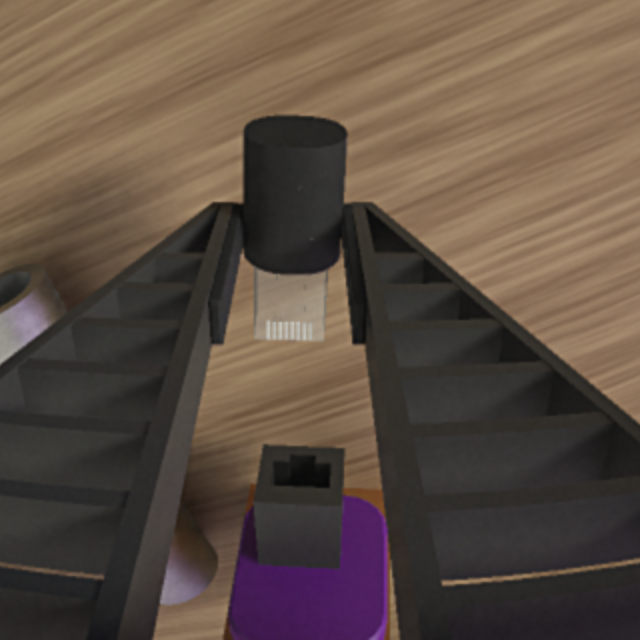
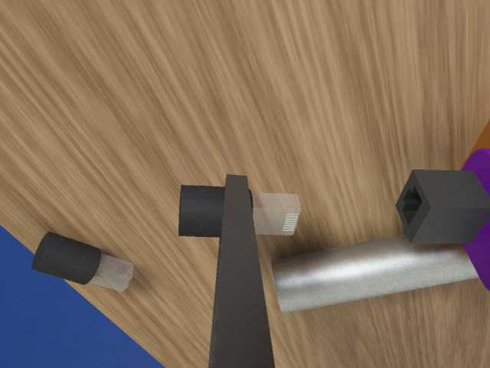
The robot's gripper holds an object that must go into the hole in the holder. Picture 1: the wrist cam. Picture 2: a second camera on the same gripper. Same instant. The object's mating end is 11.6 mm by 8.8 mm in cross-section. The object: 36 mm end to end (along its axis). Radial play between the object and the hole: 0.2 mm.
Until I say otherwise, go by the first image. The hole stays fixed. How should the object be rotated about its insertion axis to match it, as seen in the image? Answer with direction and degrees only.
clockwise 4 degrees
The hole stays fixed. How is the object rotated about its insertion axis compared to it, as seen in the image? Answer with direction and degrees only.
counterclockwise 4 degrees
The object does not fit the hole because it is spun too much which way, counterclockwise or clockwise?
counterclockwise
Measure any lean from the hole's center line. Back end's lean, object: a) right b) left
a
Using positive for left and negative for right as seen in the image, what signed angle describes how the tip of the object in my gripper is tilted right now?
2°
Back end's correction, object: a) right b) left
b
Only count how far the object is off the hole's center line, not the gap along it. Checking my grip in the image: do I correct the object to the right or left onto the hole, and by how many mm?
Right, 1.5 mm
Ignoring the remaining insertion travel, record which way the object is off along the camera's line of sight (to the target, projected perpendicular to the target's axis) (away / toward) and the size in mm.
Toward, 3.1 mm
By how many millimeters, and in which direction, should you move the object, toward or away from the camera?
3.1 mm away from the camera
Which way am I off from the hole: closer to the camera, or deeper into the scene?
Closer to the camera.
